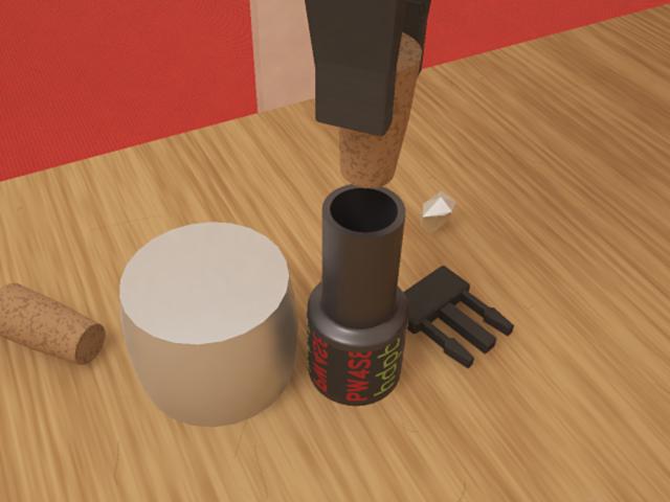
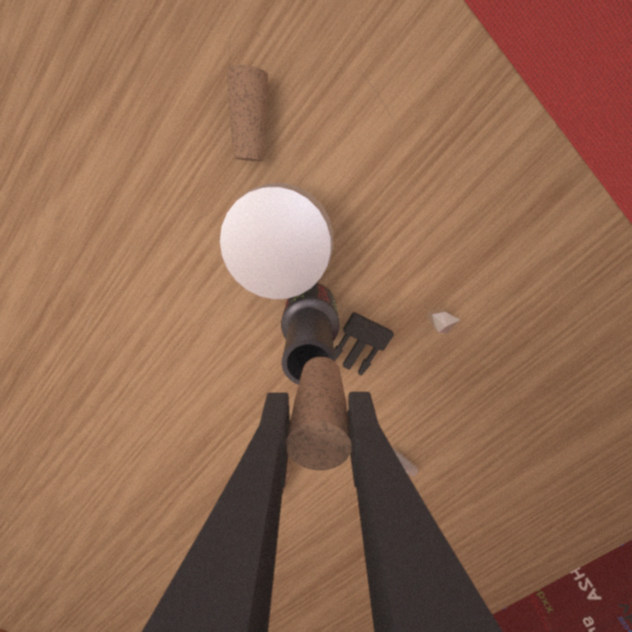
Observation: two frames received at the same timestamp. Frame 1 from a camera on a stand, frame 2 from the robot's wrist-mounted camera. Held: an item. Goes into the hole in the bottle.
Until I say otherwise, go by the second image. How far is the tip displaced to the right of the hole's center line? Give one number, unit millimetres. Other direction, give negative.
6.5
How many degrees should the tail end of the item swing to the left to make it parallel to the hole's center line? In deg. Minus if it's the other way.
-2
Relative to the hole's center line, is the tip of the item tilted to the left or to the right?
Right
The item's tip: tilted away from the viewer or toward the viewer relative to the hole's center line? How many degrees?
Toward, 3°
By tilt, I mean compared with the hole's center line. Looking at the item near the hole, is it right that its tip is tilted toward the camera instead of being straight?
Yes
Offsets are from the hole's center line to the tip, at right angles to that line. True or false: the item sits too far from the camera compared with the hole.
False
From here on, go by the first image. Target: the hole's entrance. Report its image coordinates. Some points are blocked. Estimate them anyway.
(363, 209)
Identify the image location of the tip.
(367, 169)
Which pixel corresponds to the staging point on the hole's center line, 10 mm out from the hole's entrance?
(365, 185)
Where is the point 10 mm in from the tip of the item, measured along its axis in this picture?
(370, 145)
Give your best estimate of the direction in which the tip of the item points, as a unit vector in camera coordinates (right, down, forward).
[-0.05, 0.67, 0.74]
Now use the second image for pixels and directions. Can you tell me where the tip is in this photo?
(321, 373)
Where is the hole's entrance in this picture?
(308, 363)
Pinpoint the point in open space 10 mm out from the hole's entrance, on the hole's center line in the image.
(308, 374)
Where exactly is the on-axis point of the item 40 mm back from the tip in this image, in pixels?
(318, 436)
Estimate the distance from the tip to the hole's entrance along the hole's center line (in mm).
11.4 mm
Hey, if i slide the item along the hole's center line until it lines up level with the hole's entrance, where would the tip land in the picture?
(321, 361)
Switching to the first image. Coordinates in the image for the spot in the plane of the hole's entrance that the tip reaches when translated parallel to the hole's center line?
(365, 196)
